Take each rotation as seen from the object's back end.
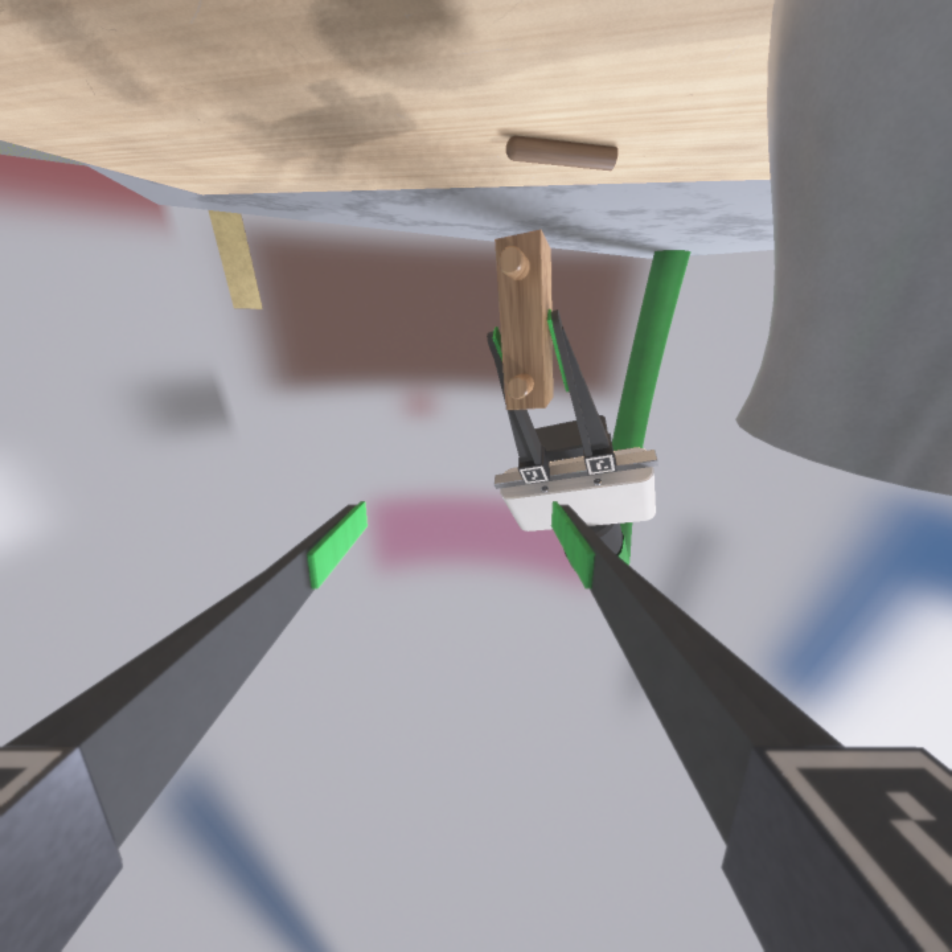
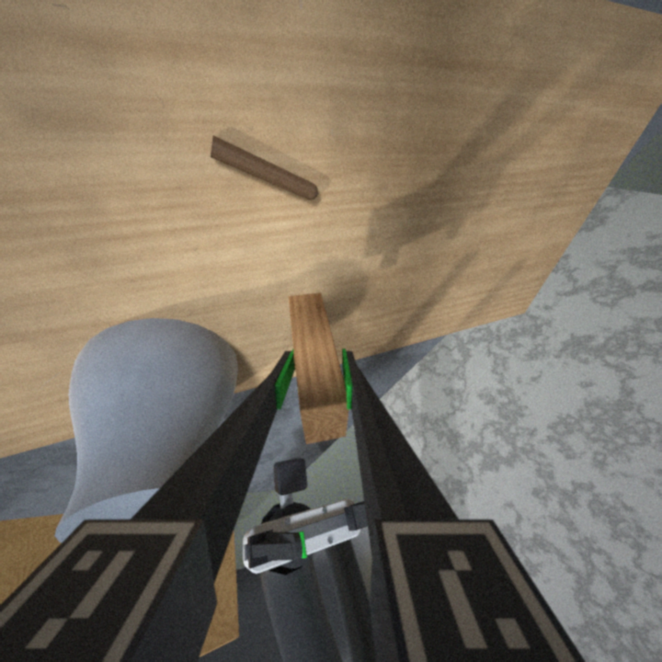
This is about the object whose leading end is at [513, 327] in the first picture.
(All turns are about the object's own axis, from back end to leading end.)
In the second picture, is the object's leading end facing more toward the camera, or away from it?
away
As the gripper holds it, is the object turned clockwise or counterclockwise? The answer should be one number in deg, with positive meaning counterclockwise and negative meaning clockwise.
10.6
